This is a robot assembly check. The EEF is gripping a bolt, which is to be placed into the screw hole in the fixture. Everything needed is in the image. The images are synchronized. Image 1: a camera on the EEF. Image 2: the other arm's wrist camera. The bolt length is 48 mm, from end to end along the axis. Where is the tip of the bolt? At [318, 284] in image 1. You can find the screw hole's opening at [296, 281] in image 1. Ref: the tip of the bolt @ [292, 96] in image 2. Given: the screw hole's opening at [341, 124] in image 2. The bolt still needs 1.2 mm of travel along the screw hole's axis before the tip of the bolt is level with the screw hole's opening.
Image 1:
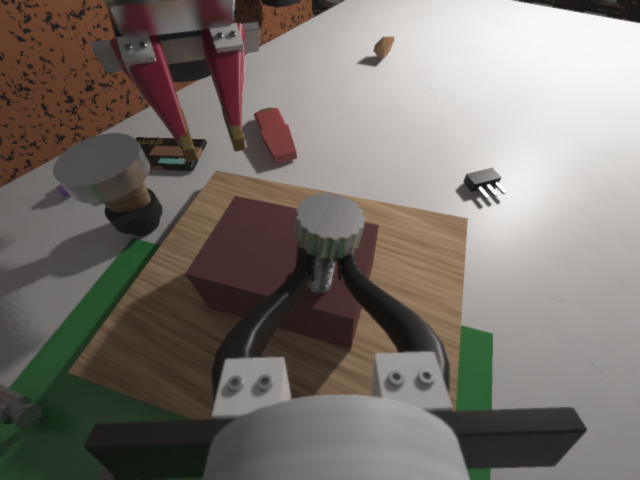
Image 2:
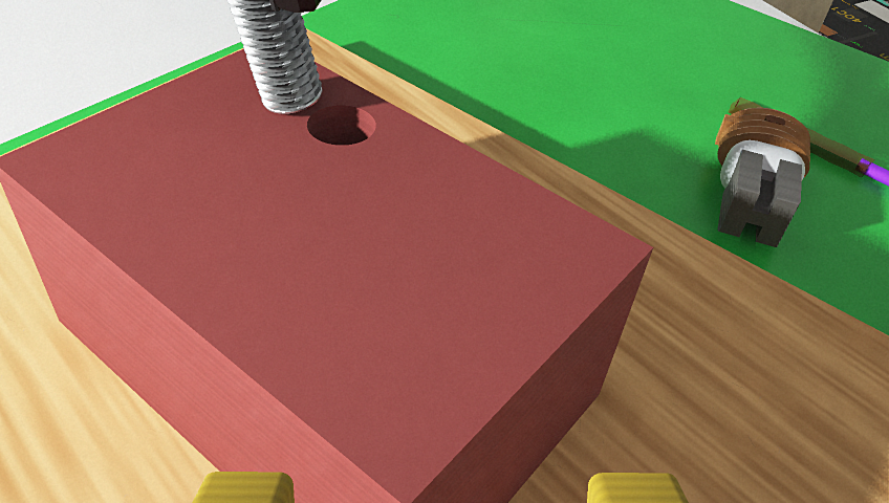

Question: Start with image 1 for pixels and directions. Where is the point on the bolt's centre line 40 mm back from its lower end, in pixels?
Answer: [328, 227]
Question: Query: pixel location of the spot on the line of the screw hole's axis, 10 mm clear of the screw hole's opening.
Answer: [294, 271]
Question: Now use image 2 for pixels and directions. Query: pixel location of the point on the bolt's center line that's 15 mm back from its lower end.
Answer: [271, 27]
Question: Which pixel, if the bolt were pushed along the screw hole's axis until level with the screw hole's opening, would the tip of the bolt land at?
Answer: [293, 101]
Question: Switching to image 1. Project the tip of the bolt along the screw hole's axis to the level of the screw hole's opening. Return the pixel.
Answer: [319, 285]
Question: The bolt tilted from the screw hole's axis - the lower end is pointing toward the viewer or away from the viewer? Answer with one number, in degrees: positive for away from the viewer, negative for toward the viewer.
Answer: -5.8
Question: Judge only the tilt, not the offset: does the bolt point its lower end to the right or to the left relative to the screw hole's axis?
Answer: left
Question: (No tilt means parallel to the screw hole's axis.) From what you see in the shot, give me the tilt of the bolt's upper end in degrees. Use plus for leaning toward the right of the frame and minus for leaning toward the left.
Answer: 9.4°
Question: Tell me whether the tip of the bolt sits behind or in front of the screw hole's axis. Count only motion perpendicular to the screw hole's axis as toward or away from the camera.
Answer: in front
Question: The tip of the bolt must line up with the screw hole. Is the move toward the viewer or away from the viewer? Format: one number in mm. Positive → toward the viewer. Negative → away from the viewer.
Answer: -4
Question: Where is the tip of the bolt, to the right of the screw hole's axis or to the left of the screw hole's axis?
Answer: right
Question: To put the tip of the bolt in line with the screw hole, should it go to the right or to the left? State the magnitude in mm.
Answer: left, 11 mm
